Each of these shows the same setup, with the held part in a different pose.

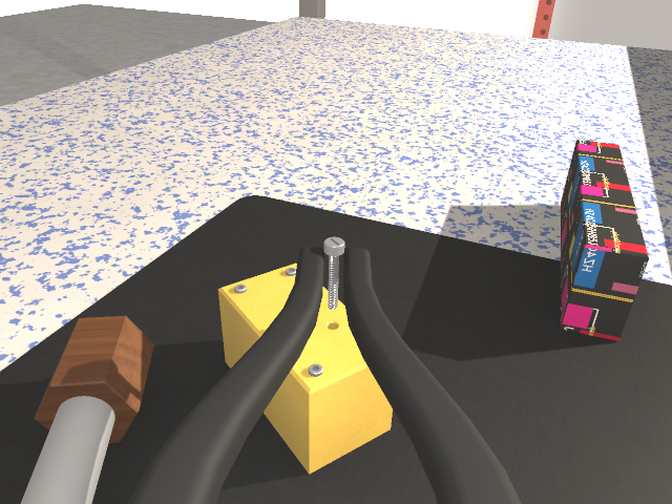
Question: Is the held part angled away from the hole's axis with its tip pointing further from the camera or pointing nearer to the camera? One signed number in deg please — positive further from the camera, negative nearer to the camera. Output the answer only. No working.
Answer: 0

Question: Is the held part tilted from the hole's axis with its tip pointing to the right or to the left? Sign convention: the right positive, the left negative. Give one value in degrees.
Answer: 0

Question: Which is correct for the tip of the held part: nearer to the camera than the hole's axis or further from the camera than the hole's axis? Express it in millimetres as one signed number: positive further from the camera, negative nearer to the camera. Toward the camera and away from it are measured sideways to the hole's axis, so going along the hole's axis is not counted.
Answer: 0

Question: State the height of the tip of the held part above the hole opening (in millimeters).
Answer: 7 mm

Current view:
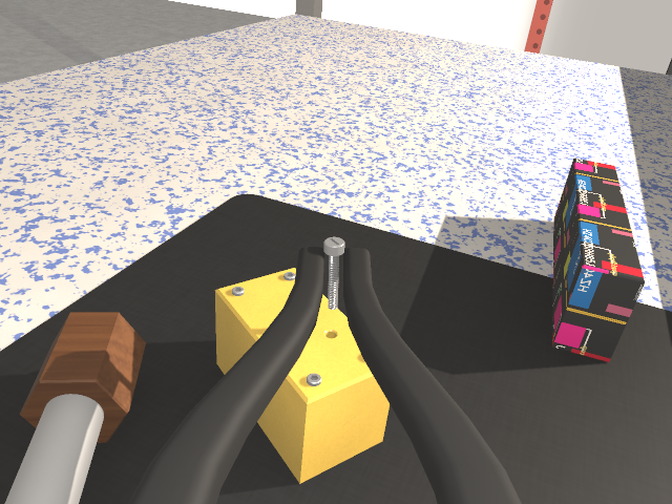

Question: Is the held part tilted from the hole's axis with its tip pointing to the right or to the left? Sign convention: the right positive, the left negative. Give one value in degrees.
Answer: 4

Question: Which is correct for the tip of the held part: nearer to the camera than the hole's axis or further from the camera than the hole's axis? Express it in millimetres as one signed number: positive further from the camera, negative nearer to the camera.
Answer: 3

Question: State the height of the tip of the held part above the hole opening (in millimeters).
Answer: 8 mm

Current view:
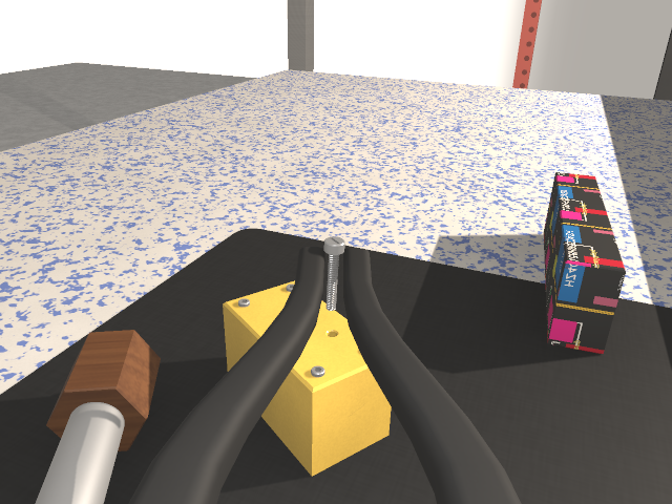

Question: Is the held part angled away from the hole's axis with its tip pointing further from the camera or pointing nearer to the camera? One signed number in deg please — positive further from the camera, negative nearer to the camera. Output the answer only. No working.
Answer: 2

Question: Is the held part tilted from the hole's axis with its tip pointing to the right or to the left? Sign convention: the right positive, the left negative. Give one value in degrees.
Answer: -2

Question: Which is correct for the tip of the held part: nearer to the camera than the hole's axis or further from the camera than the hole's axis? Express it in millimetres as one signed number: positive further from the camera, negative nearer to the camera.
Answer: -9

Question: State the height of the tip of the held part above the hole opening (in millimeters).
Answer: 15 mm

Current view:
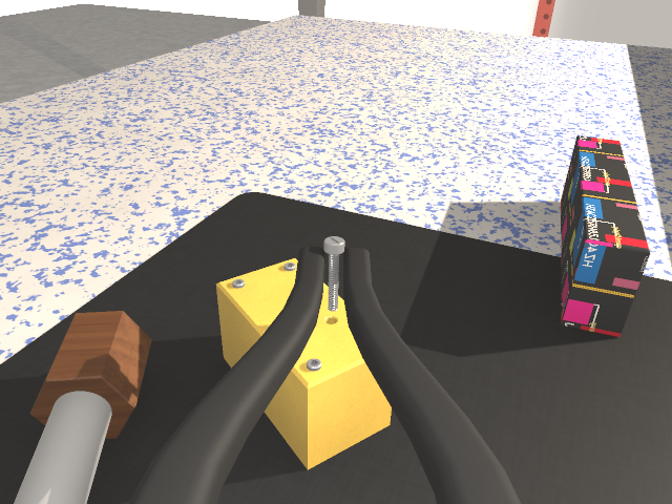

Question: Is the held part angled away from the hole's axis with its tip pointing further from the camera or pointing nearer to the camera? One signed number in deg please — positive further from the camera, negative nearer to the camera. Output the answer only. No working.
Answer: -4

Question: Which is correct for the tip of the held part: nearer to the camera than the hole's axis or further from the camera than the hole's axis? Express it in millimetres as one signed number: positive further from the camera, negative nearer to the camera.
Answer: -1

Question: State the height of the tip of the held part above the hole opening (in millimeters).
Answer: 5 mm

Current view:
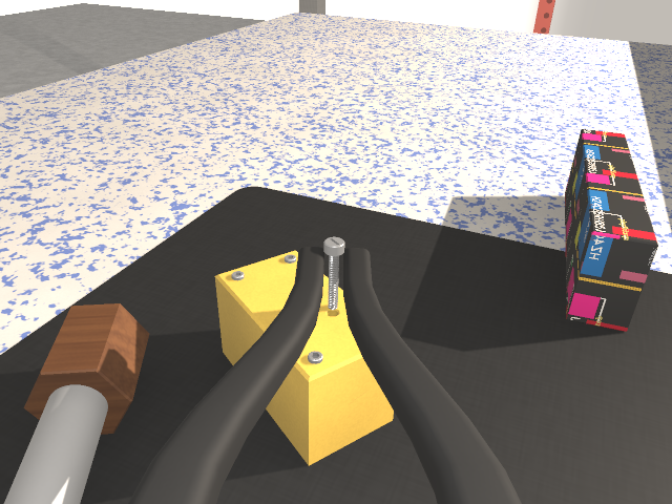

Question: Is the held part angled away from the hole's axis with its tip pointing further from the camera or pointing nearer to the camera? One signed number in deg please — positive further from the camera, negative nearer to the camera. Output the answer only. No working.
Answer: 0

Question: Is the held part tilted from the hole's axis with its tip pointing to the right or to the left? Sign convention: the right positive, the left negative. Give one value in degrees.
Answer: 0

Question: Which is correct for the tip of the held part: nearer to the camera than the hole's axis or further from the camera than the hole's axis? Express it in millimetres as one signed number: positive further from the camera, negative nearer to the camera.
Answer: 2

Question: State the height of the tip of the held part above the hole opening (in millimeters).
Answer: 0 mm

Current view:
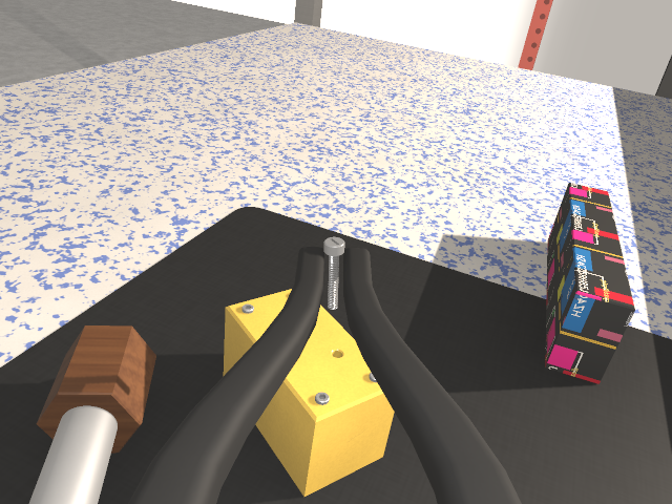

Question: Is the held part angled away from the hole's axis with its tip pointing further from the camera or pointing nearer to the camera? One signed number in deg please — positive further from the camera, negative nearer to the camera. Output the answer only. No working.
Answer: 1

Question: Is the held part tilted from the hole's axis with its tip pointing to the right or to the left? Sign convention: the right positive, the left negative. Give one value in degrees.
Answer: 6

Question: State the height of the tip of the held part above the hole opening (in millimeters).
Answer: 17 mm

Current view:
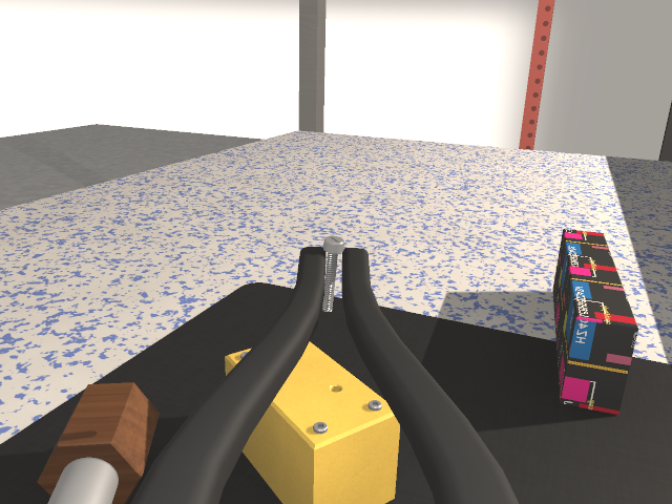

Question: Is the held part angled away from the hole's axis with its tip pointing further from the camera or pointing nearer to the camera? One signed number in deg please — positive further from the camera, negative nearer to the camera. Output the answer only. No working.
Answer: 4

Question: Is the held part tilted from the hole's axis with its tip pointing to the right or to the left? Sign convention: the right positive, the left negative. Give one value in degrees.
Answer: -4

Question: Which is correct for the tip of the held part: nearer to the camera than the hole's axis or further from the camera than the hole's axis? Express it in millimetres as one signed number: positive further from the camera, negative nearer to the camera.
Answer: -1

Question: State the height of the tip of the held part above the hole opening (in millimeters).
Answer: 27 mm

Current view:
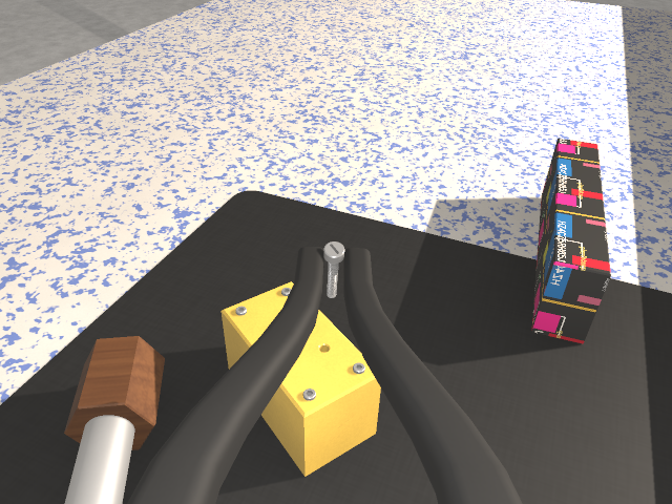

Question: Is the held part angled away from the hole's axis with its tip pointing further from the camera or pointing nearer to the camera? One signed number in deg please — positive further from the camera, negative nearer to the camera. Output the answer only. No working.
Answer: 15

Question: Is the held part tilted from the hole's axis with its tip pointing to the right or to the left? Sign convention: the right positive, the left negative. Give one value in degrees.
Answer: -1

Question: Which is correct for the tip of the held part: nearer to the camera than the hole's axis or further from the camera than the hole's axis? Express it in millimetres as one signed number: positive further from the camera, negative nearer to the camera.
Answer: -4

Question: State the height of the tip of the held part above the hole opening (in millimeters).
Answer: 28 mm
